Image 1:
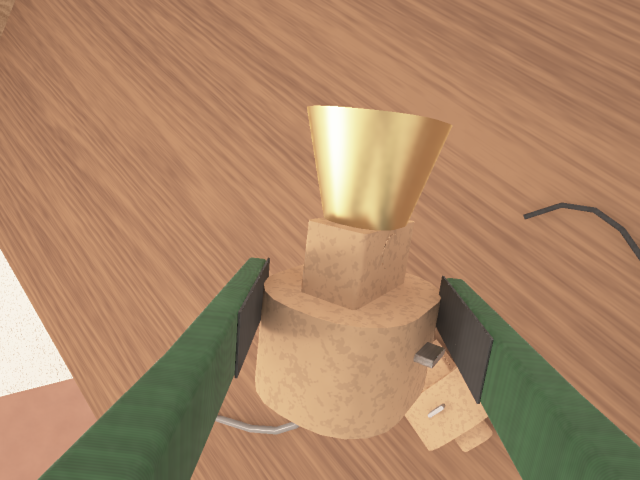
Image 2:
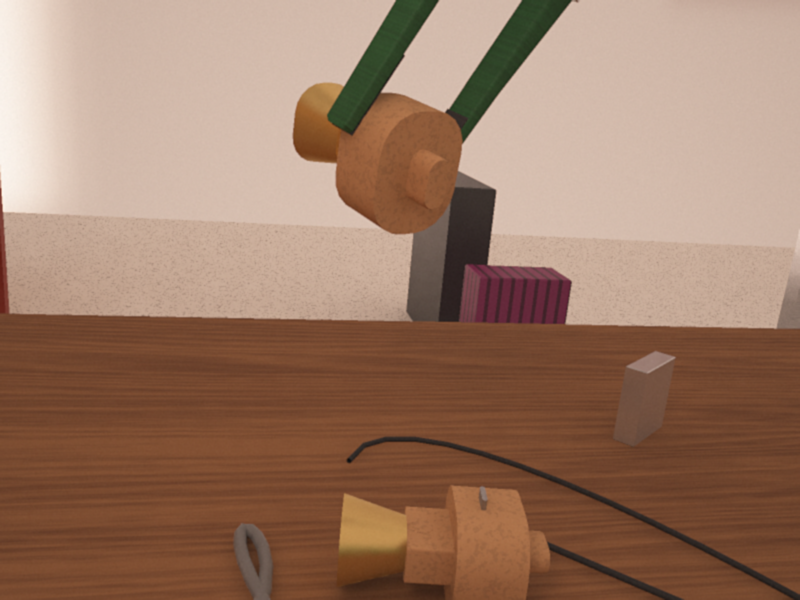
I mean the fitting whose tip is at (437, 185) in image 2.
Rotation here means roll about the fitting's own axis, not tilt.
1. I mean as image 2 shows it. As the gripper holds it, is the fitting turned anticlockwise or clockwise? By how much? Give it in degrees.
Anticlockwise, 32°
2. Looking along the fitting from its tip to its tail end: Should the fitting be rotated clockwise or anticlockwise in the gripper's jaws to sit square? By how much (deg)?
Clockwise, 32°
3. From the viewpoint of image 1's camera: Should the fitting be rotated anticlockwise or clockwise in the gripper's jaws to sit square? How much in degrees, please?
Anticlockwise, 32°
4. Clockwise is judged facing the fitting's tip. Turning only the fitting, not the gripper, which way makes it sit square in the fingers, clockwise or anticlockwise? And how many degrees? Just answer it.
Clockwise, 32°
